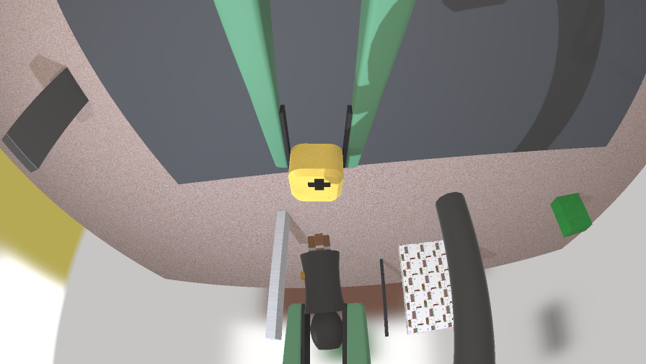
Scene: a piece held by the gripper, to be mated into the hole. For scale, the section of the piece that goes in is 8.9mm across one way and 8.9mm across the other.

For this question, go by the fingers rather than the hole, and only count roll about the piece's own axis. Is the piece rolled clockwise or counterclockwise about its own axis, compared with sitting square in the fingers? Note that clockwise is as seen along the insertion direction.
clockwise
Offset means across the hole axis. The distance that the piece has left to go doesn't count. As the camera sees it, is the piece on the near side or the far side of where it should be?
the far side
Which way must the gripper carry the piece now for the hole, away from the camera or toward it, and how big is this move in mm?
Toward the camera, 4 mm.
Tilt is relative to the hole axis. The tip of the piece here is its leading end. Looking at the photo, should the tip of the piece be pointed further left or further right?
It should be pointed further right.
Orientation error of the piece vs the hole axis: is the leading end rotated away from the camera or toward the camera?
toward
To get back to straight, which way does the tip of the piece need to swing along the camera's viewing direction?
Away from the camera
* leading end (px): (318, 236)
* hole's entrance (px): (319, 184)
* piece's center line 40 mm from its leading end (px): (327, 333)
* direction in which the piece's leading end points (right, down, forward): [-0.09, -0.88, 0.47]
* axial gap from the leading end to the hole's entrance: 23 mm
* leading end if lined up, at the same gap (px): (318, 233)
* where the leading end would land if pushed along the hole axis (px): (318, 188)
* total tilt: 6°
